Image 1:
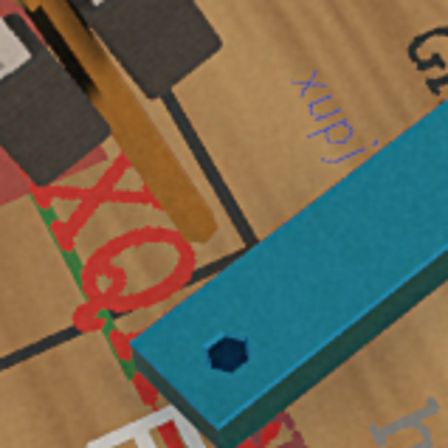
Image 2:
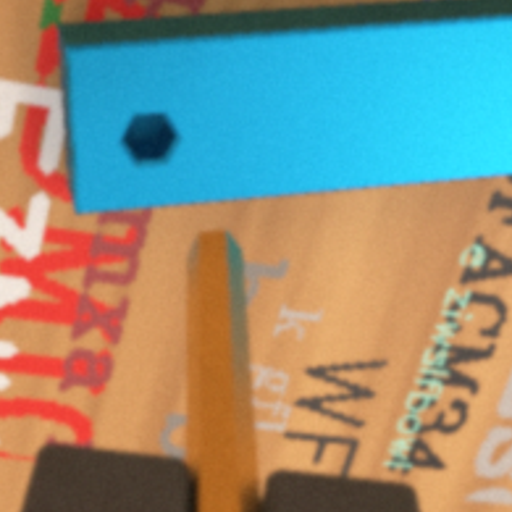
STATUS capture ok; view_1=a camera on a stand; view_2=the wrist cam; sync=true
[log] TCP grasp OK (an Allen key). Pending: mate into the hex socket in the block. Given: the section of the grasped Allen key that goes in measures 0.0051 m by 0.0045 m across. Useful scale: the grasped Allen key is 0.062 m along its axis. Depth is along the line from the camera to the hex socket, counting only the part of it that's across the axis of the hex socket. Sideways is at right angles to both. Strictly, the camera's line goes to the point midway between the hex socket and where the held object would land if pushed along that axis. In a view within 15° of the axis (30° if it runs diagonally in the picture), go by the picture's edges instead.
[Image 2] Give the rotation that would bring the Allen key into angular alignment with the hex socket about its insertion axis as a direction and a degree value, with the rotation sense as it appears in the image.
clockwise 7 deg
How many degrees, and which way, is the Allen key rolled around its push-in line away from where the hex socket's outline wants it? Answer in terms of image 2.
7° counterclockwise.
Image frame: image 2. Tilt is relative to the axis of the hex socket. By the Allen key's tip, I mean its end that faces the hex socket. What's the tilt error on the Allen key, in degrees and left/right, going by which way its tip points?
10° right
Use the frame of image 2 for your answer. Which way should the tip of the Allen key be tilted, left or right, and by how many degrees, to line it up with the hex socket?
Left, 10 degrees
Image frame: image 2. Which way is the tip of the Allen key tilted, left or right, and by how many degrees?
Right, 10 degrees
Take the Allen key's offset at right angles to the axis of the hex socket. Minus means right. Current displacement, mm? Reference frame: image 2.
-1 mm
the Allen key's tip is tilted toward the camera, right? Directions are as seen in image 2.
no
